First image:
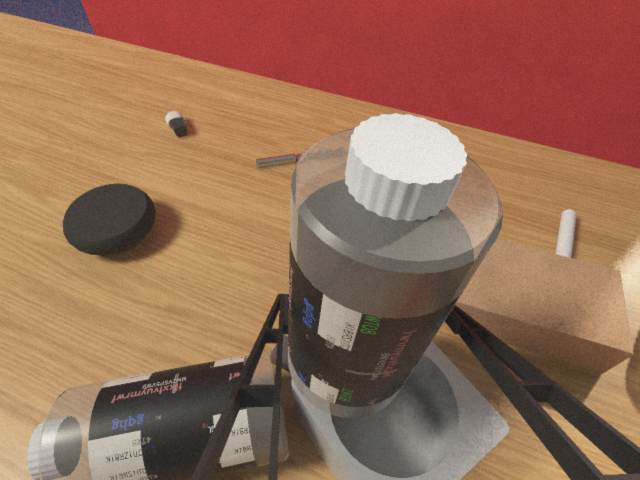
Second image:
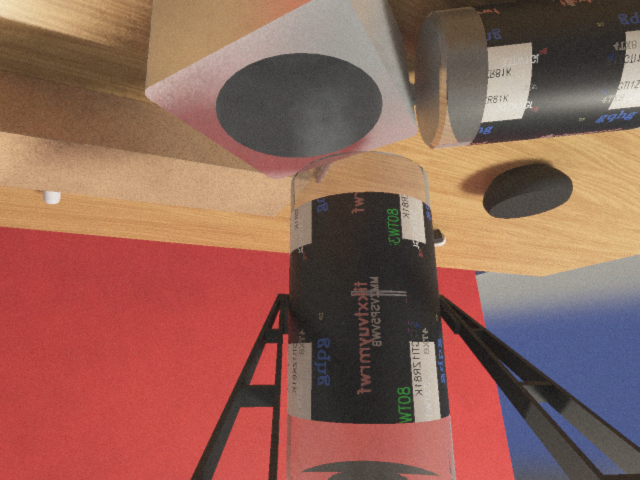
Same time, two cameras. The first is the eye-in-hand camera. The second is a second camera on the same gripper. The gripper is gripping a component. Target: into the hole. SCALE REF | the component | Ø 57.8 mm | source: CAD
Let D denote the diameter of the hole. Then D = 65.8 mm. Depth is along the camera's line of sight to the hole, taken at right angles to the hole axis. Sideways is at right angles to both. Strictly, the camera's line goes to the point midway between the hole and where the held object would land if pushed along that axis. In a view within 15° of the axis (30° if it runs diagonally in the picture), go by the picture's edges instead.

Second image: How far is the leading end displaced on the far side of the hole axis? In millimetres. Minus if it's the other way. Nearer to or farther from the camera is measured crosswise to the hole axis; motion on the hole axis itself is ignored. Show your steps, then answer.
The second image: leading end at (358, 182), hole at (300, 115)
The first image: leading end at (346, 357), hole at (393, 403)
Let g be the gap along the axis, d the offset away from the second image's camera, and s the offset to the right in the second image
s ≈ 21.8 mm
In the second image it looks 28.2 mm out along the axis: 0.81 g + 0.58 d - 0.05 s = 28.2
In the first image it looks -29.4 mm across the axis (right is positive): -0.71 d - 0.7 s = -29.4
Solving: g = 21.9 mm, d = 19.9 mm
=> 19.9
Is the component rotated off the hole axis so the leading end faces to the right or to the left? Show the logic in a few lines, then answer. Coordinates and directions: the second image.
Leading end at (358, 182)
50 mm back along its center line: (362, 298)
If it were straight, that would be at (370, 297)
The difference has a component of 7.6 px to the left
At about 2.56 px/mm, that's 7.6 / 2.56 = 3.0 mm
Its back end leans asin(3.0 / 50) = 3° that way, so its leading end points to the right
=> Right
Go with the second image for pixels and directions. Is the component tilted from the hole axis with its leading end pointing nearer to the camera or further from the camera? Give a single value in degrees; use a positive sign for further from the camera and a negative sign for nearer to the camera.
-1
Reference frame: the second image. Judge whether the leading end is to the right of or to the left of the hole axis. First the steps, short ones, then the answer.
Leading end at (358, 182), hole at (300, 115)
Gap along the axis ≈ 21.9 mm
Pushed straight in, it lands at (353, 138)
Its miss has a component of 51.3 px to the right
Scale that way ≈ 2.36 px/mm
Offset = 51.3 / 2.36 = 21.7 mm
=> Right
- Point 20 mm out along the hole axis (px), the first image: (400, 390)
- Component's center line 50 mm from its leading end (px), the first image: (362, 304)
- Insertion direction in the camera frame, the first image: [-0.02, 0.63, 0.78]
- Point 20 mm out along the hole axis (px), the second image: (302, 159)
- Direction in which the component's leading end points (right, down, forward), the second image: [-0.01, -0.96, 0.28]
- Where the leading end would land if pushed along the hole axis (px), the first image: (343, 373)
